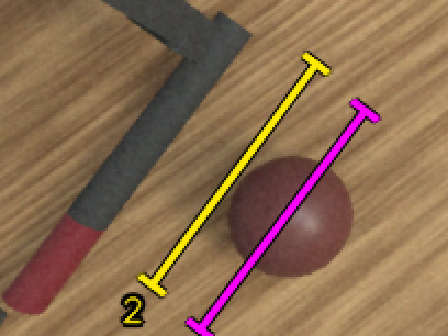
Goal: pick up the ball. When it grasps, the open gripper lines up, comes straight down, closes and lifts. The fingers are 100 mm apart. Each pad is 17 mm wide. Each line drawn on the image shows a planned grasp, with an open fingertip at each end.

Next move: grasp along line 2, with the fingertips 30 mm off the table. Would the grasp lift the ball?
No.
